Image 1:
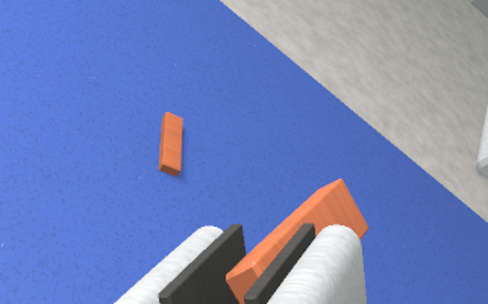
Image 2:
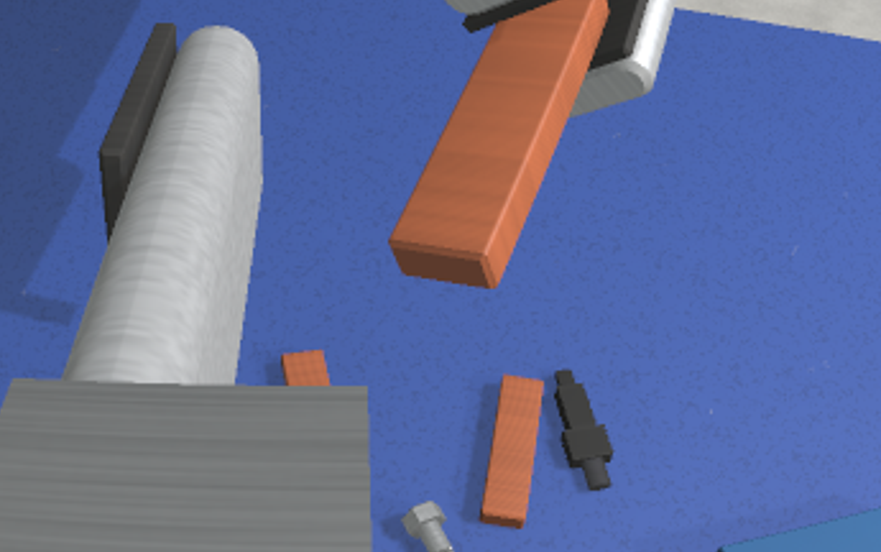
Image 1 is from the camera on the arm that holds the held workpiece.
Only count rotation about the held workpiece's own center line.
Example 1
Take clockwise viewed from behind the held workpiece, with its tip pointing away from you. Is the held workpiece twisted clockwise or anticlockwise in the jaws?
anticlockwise
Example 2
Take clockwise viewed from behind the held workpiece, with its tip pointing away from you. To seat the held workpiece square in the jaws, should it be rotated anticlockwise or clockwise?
clockwise
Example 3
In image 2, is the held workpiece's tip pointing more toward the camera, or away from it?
toward
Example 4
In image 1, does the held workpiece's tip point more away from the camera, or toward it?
away
